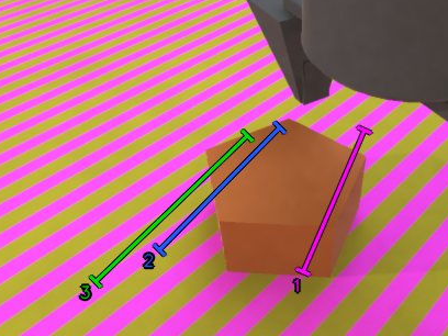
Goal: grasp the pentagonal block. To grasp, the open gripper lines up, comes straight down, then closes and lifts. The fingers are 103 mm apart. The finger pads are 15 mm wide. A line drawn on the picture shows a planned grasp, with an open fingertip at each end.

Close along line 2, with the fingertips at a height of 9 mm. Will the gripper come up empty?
Yes
